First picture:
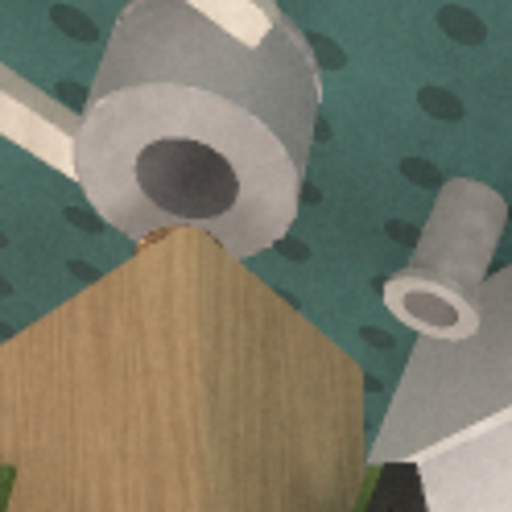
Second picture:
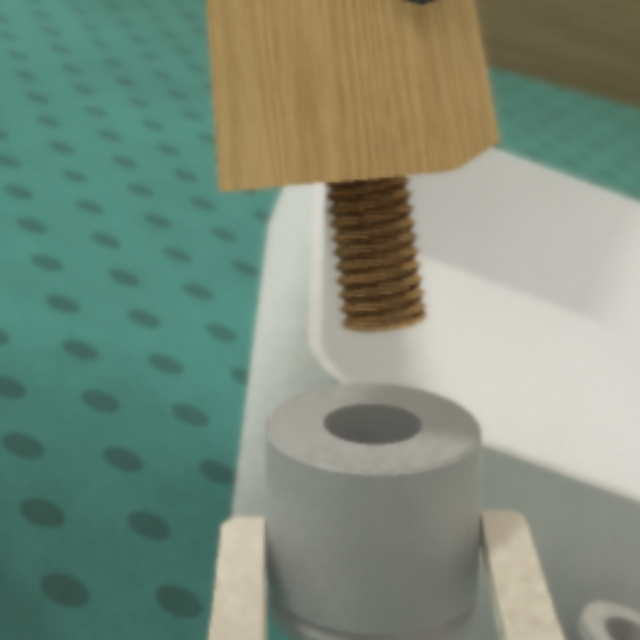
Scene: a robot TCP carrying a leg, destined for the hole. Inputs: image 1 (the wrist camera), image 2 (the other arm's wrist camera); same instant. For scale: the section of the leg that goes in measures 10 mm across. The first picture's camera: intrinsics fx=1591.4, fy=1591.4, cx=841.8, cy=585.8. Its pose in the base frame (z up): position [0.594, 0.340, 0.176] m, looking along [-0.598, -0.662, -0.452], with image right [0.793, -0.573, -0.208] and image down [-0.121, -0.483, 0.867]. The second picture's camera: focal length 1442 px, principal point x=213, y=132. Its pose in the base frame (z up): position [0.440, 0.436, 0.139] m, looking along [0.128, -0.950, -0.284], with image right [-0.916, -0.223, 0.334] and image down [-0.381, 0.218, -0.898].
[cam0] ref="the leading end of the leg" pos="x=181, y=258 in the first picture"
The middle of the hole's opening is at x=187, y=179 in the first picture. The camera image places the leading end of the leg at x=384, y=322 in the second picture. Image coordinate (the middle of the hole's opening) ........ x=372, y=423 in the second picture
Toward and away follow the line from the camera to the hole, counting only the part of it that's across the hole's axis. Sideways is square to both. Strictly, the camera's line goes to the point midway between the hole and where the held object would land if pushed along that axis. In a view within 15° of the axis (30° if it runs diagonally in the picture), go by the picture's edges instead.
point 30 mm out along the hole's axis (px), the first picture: x=137, y=356
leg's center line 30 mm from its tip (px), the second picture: x=350, y=56
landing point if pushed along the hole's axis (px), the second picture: x=384, y=415
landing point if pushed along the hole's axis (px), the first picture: x=198, y=197
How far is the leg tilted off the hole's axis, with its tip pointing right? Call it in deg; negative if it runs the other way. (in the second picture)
7
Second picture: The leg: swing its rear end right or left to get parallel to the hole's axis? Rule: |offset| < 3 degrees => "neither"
right
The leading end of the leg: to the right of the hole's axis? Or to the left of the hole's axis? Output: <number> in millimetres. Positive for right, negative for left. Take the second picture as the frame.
1.3
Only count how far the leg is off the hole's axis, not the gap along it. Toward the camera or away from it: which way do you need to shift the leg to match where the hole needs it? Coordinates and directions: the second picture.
Toward
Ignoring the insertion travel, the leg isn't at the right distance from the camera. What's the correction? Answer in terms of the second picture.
Bring it closer to the camera.
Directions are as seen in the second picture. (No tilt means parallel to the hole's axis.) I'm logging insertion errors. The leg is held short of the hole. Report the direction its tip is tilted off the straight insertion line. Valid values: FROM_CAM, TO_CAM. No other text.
TO_CAM
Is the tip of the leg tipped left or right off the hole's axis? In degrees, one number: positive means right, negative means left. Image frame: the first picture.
-10
